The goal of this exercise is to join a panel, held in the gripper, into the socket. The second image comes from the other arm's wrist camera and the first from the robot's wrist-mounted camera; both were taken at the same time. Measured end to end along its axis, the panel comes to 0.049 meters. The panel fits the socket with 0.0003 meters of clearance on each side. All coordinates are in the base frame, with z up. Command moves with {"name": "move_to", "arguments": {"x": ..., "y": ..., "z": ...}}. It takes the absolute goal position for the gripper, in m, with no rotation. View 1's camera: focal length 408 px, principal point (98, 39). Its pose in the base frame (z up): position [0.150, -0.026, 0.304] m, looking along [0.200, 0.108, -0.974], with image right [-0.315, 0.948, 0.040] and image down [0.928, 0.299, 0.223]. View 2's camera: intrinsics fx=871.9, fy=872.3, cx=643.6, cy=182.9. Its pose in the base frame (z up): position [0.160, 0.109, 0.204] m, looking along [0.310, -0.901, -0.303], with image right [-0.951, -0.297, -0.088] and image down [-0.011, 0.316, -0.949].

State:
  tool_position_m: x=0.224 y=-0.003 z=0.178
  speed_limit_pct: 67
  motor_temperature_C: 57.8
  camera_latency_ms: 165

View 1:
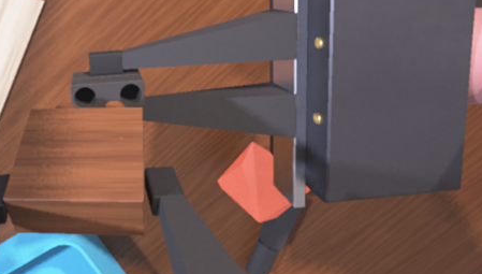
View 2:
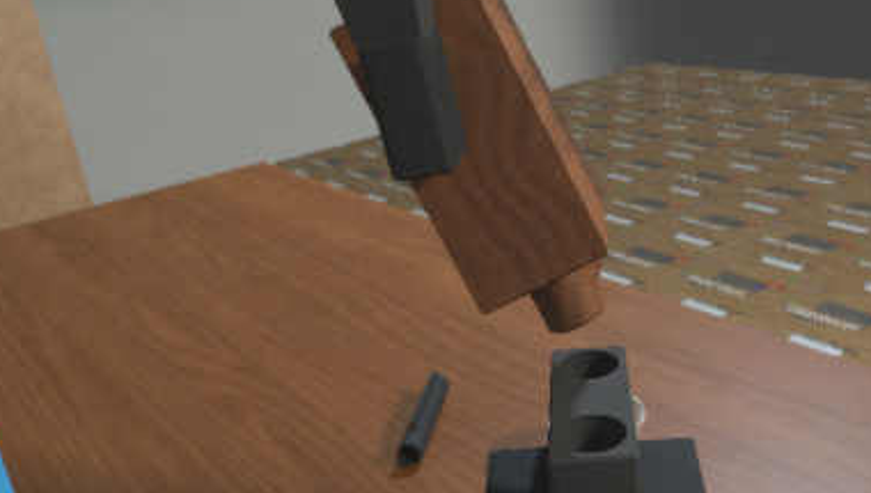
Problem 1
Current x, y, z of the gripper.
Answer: x=0.224 y=-0.003 z=0.178
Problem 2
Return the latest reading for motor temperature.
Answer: 57.8 C
